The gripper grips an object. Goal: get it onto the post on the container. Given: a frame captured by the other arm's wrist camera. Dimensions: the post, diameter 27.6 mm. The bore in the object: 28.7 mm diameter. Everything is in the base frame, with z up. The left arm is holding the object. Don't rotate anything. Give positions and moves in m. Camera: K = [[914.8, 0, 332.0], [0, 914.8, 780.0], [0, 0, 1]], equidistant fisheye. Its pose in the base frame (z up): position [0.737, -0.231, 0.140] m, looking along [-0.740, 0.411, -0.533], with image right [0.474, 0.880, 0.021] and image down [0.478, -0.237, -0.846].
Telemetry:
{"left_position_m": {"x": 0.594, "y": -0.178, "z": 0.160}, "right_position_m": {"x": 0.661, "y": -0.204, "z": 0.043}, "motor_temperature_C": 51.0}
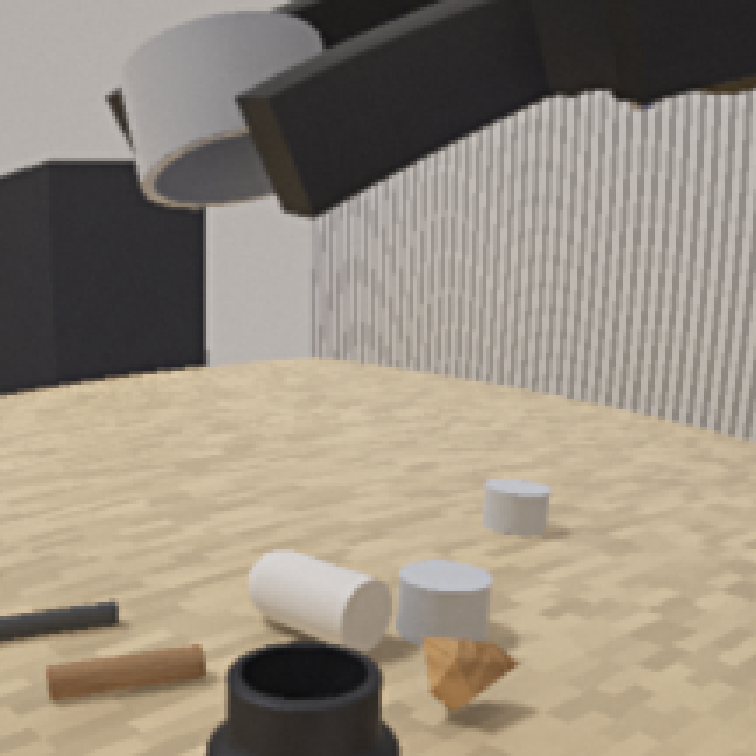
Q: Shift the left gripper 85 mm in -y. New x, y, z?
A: {"x": 0.594, "y": -0.263, "z": 0.160}
